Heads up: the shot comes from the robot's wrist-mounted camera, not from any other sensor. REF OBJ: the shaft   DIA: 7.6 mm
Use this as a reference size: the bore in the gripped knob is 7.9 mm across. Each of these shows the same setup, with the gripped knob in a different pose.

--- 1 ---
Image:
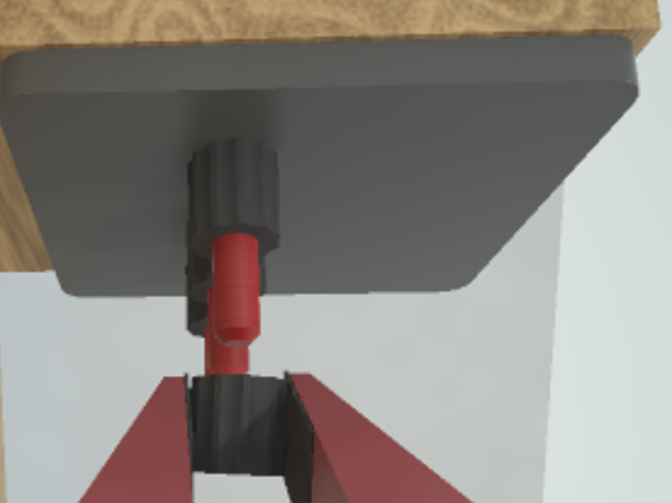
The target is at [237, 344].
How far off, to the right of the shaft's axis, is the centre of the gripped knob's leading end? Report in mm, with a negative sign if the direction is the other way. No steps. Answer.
0.2

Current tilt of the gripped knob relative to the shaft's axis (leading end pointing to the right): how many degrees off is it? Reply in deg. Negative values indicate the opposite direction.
4

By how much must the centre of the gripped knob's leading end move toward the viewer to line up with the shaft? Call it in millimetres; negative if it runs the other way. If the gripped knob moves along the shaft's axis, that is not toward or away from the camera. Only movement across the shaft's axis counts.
-3.7

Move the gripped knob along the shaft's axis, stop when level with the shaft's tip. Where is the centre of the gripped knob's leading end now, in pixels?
[238, 336]

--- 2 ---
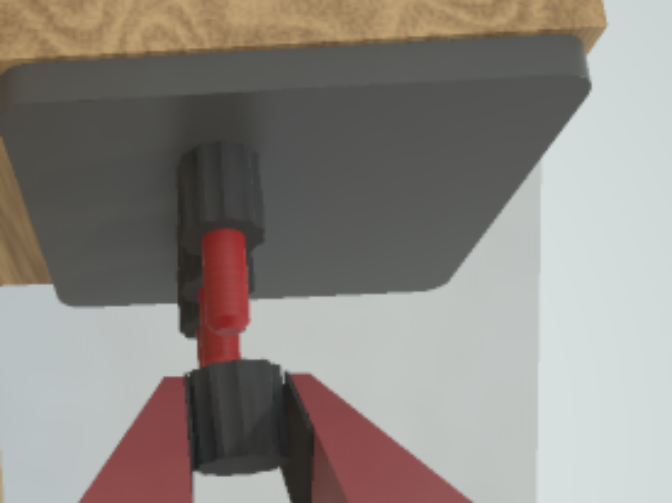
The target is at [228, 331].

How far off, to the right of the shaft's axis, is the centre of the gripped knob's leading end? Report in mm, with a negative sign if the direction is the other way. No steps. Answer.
0.2

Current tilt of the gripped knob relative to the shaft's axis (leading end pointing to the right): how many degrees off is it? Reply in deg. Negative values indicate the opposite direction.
-3

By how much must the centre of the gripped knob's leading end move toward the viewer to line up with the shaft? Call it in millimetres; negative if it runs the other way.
-8.9

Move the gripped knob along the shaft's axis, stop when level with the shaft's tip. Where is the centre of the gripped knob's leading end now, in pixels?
[228, 311]

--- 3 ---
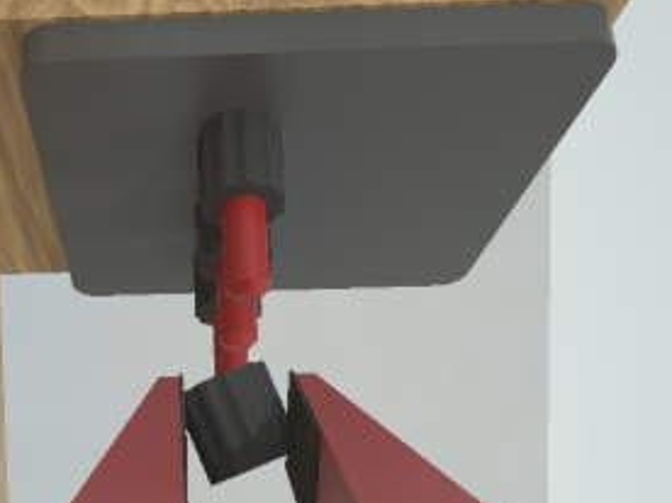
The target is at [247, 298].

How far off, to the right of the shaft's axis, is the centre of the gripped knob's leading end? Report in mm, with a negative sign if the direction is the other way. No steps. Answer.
-5.3

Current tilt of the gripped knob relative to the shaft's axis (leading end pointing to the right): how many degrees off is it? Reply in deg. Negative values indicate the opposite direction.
-20

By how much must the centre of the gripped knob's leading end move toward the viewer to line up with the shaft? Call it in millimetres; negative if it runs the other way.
-6.0

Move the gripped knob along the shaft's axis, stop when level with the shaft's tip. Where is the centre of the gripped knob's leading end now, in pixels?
[214, 283]

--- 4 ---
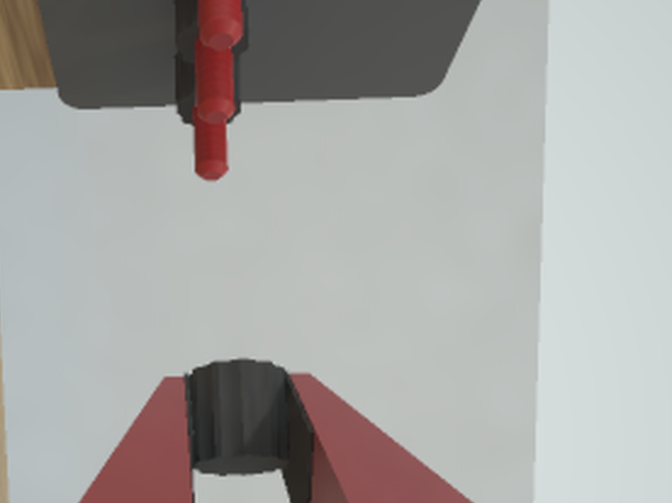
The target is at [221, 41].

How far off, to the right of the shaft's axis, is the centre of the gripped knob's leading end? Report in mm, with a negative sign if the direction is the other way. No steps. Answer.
0.0

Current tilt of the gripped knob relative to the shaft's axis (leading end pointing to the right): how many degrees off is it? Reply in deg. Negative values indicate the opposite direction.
0

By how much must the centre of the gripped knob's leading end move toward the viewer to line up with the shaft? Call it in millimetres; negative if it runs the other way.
0.0

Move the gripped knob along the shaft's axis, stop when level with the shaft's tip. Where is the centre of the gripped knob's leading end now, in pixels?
[221, 41]

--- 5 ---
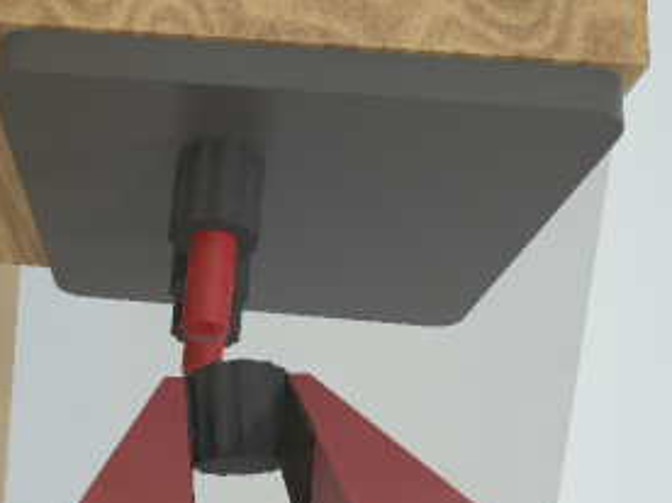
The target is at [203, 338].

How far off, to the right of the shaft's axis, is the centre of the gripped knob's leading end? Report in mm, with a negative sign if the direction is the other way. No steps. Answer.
5.7

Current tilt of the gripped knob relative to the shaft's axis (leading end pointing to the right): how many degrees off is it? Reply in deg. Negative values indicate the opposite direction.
-7

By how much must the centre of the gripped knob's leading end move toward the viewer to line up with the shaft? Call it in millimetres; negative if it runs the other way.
-1.6

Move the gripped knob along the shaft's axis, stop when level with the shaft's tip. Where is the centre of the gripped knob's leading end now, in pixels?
[239, 338]
